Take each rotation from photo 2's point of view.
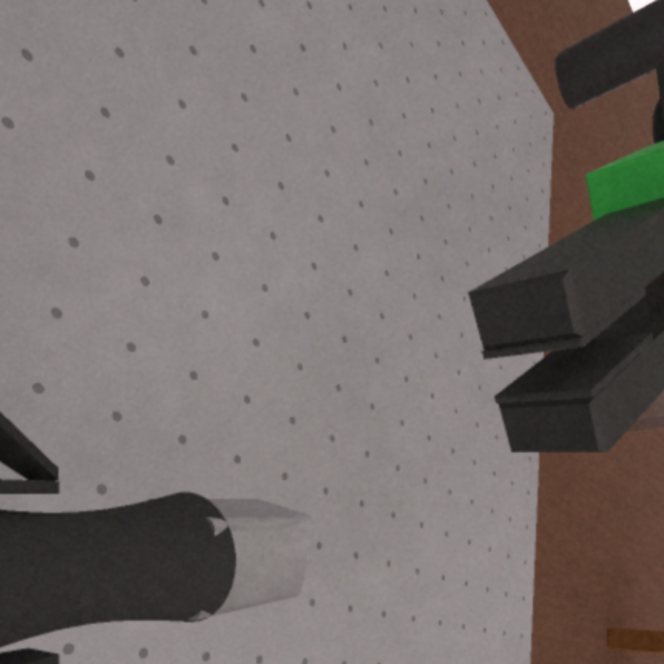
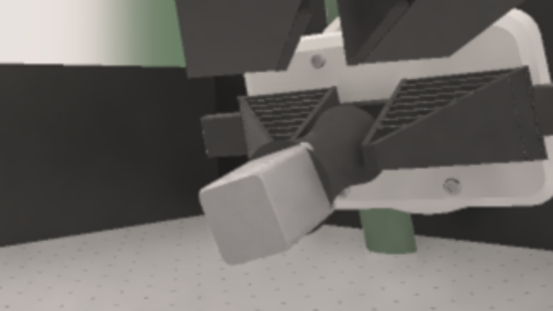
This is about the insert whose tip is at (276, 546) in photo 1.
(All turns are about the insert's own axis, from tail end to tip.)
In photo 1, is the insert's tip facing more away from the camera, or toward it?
away
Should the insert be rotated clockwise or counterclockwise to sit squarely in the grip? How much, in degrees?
14 degrees clockwise
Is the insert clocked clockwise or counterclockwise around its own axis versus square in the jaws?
counterclockwise
